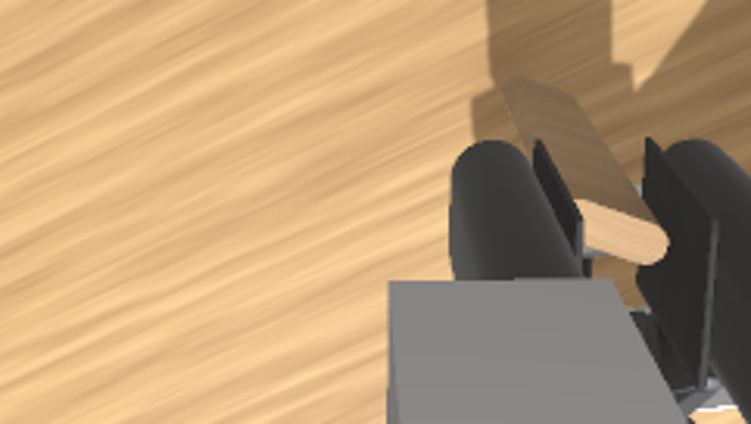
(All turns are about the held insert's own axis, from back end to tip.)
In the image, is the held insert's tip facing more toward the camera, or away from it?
Away
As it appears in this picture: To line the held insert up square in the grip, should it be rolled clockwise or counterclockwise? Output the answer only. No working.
Counterclockwise
